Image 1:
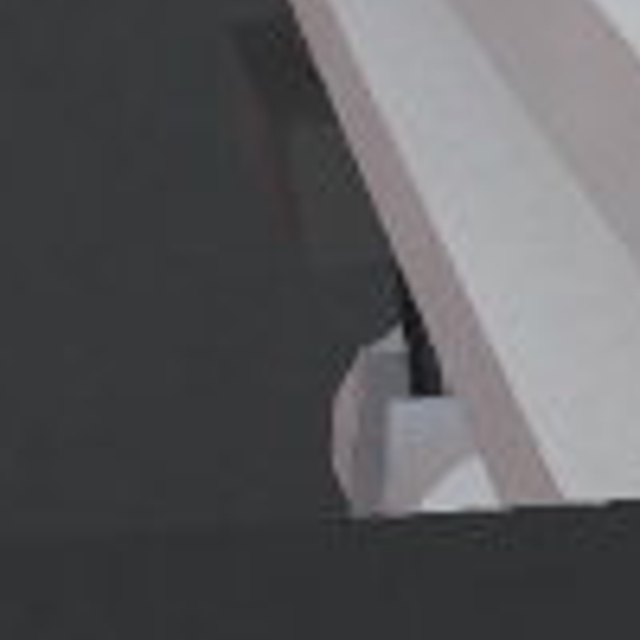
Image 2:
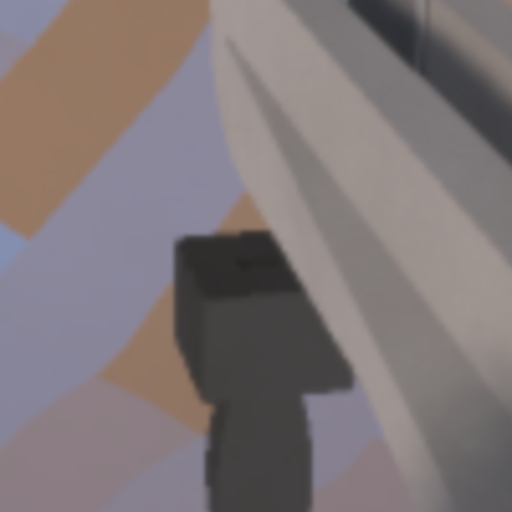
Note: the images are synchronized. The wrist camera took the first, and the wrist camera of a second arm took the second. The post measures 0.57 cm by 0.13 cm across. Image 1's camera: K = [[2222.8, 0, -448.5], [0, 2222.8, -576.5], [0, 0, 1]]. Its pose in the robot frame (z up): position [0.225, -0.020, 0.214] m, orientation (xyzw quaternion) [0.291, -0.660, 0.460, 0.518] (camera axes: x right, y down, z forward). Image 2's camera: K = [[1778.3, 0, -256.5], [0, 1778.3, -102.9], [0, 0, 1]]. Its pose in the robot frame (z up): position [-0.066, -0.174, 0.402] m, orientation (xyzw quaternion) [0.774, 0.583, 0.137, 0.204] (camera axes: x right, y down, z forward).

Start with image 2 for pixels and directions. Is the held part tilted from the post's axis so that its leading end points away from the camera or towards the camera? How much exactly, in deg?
Towards, 1 deg
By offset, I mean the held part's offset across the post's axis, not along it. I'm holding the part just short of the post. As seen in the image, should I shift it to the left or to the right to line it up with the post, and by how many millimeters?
To the right, 3.7 mm
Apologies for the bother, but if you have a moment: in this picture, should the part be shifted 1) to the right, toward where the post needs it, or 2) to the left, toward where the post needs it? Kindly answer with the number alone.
1
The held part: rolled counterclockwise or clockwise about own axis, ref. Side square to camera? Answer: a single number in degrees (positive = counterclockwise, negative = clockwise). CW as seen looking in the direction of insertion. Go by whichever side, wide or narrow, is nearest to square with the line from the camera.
-18
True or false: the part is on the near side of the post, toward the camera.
False
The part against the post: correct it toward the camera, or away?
toward the camera
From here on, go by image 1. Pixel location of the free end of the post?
[413, 285]
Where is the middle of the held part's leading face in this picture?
[343, 199]
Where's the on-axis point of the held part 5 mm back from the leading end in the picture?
[335, 148]
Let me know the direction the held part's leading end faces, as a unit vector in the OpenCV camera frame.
[0.21, 0.95, 0.23]
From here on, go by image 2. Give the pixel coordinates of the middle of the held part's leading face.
[265, 261]
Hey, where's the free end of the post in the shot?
[303, 220]
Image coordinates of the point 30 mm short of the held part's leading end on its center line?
[258, 482]
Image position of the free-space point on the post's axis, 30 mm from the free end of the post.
[295, 453]
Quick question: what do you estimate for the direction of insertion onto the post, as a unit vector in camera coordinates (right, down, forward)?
[-0.09, -0.93, -0.37]
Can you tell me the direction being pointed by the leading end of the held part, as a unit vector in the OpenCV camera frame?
[-0.09, -0.92, -0.38]
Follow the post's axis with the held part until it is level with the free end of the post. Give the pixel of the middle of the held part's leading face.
[266, 200]
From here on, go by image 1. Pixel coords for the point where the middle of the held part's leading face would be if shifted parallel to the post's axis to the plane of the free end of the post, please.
[352, 275]
